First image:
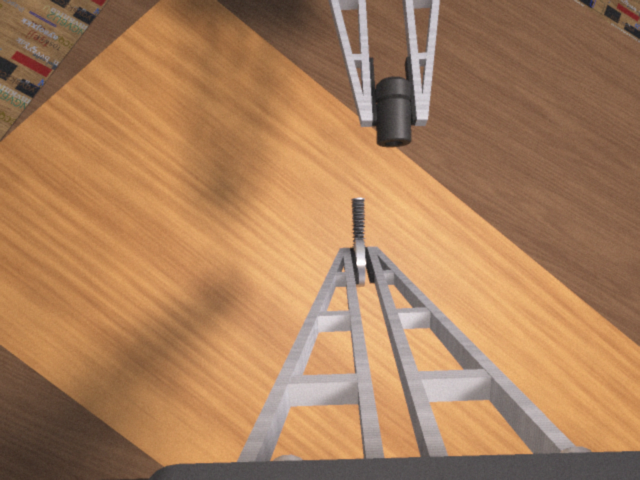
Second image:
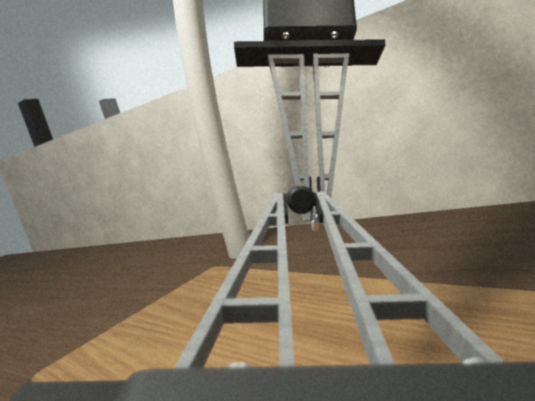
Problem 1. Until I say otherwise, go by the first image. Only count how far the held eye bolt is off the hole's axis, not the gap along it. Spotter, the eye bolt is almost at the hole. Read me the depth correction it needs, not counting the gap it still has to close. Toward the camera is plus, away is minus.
+11 mm
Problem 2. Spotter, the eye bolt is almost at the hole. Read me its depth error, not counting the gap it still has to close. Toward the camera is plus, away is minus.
-11 mm
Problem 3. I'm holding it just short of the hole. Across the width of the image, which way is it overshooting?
To the left.
